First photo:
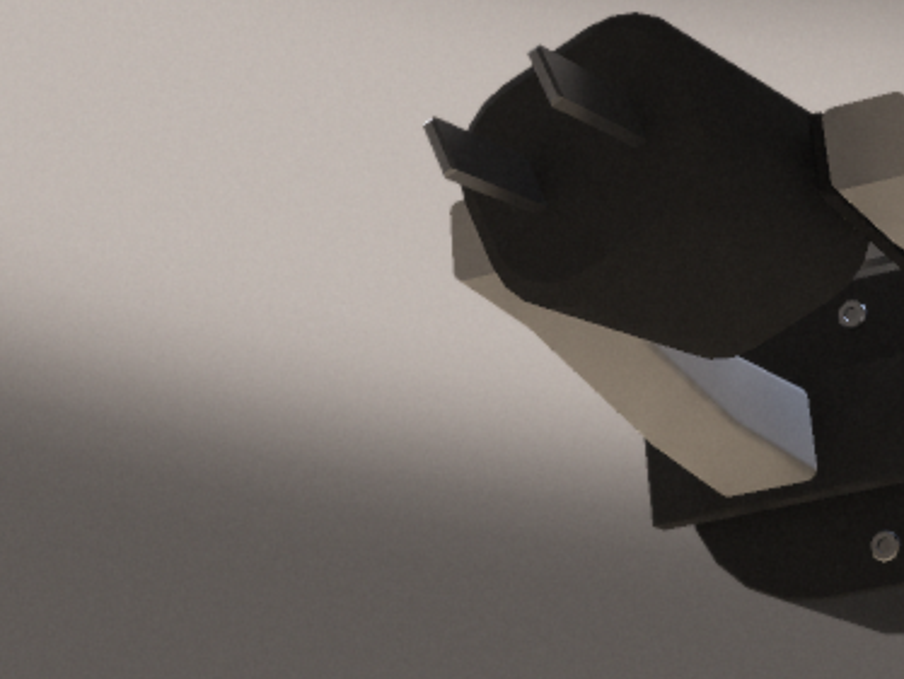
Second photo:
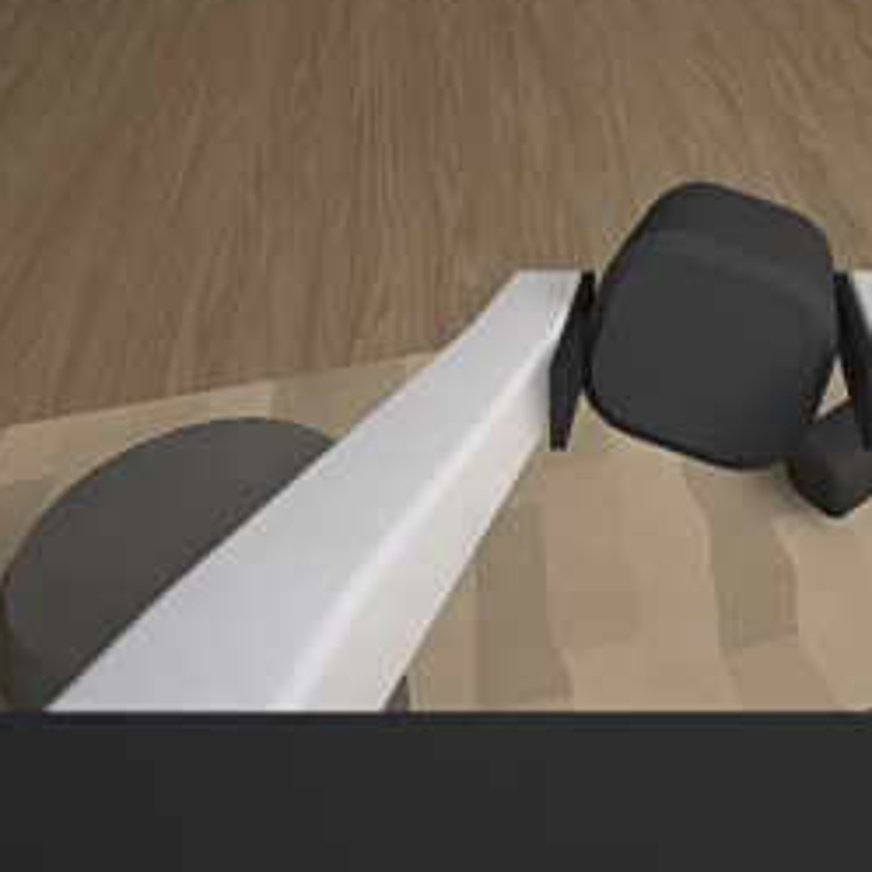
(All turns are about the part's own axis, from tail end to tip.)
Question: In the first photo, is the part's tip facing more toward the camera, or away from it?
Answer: Toward
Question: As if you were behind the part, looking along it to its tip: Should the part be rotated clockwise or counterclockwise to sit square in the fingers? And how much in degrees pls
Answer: Counterclockwise, 18°
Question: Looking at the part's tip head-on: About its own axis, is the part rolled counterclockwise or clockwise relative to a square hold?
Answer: Counterclockwise
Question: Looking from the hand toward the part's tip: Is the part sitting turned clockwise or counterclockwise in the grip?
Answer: Clockwise
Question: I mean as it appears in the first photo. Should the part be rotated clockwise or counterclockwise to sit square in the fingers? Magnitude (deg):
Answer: Clockwise, 18°
